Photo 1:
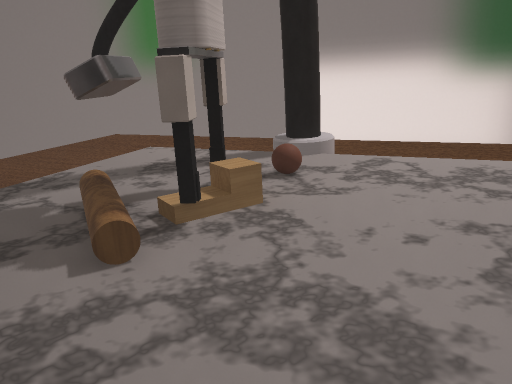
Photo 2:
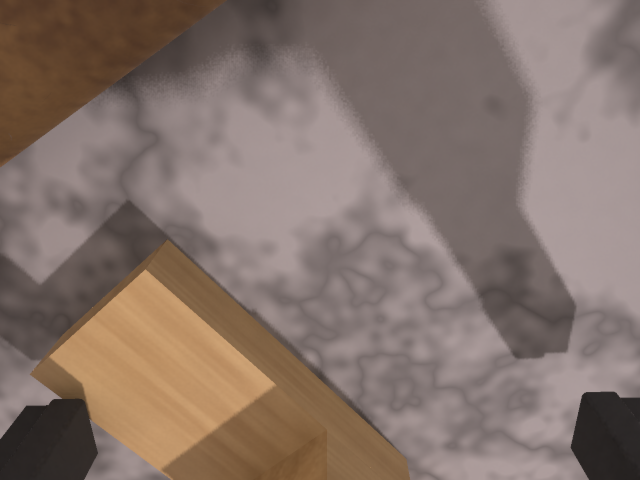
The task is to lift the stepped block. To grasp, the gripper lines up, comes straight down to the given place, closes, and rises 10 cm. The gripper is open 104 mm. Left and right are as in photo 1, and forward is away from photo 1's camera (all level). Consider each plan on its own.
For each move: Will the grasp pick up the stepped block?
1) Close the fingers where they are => No
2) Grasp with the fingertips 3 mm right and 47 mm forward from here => No
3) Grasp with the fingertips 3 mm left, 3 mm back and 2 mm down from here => No
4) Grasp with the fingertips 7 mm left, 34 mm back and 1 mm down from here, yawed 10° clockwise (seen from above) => No
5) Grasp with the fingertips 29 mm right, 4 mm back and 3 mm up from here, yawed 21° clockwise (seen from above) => Yes
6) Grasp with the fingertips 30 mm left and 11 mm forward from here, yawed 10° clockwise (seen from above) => No
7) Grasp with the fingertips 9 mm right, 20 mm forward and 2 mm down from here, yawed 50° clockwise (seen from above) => No
